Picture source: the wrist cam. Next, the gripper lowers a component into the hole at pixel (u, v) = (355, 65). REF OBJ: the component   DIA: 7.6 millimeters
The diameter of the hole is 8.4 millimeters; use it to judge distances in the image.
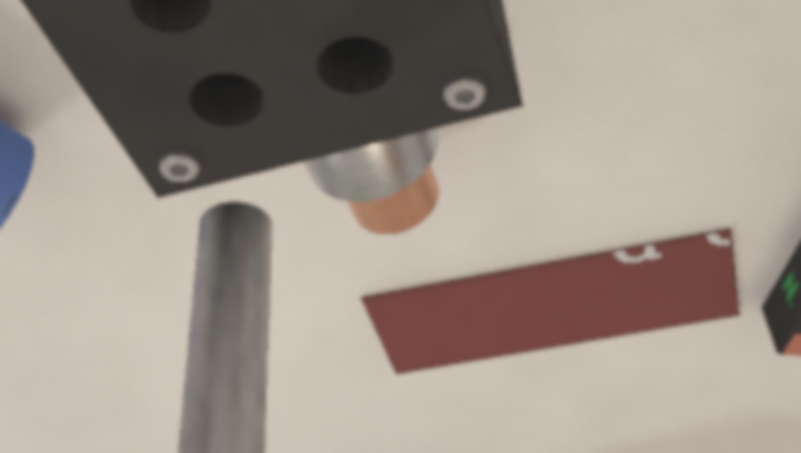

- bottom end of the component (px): [236, 225]
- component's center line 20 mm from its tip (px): [224, 398]
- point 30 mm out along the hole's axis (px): [366, 294]
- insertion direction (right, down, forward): [0.00, -0.68, 0.73]
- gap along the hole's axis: 15.7 mm
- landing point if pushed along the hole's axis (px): [241, 116]
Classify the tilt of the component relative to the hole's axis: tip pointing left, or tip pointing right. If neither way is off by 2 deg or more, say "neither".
neither
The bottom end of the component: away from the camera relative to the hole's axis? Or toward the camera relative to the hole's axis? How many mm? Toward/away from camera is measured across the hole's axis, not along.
away, 7.8 mm
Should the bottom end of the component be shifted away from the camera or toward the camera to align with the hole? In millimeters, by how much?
toward, 7.8 mm
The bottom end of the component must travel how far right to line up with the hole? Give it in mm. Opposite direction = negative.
+12.4
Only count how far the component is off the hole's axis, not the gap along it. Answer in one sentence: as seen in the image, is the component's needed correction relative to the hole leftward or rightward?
Its needed correction is rightward.
